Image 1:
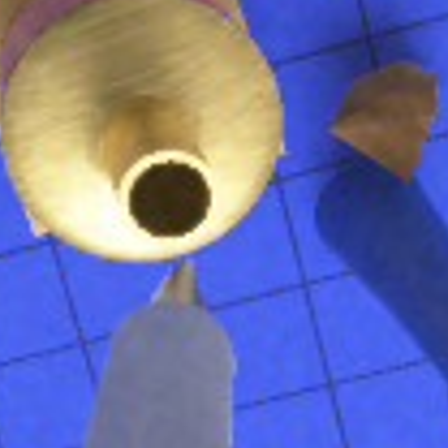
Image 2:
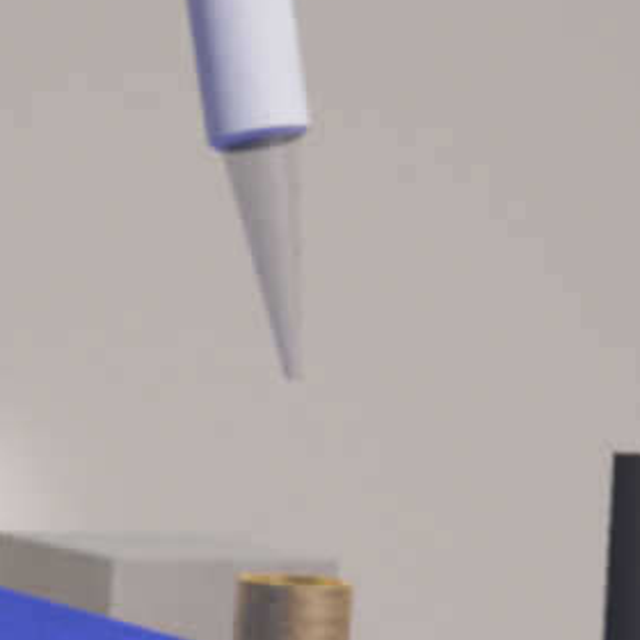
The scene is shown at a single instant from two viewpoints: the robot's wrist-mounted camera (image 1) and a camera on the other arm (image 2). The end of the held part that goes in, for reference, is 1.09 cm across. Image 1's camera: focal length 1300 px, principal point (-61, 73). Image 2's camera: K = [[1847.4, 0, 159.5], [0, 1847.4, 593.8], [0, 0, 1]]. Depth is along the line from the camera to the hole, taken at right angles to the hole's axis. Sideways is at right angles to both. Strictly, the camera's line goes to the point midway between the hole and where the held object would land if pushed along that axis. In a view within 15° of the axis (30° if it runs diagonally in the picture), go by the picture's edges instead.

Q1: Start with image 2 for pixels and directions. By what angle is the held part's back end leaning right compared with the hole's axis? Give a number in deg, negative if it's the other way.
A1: -12
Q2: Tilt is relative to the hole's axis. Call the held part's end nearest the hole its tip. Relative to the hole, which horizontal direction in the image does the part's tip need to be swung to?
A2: Left
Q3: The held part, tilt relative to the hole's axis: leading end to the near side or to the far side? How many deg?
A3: 0 deg
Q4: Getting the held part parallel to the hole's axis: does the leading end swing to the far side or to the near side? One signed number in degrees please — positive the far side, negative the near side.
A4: 0
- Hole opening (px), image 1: (169, 200)
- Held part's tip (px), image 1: (184, 264)
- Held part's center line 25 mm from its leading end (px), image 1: (175, 329)
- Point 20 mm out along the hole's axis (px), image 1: (188, 246)
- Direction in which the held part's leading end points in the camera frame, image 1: [0.23, -0.18, 0.96]
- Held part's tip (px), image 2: (293, 379)
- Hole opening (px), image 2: (294, 579)
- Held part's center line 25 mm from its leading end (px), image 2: (267, 201)
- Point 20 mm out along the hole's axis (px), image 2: (304, 439)
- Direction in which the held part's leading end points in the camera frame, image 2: [0.15, 0.98, 0.09]
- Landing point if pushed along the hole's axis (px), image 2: (280, 578)
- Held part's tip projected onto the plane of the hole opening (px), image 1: (157, 195)
